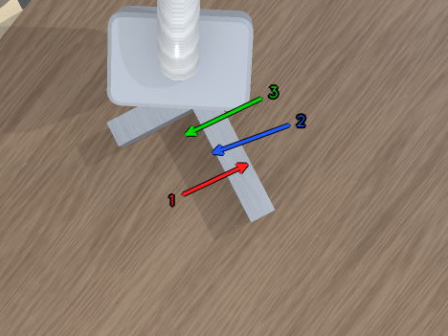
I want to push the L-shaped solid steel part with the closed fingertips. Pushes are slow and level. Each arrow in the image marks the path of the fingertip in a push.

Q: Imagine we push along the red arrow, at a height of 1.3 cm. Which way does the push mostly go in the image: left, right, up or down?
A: right

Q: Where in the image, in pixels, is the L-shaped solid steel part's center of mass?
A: [200, 136]

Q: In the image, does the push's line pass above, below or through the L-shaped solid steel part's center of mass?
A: Below it

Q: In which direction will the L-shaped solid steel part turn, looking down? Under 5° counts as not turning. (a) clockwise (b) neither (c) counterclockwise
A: c
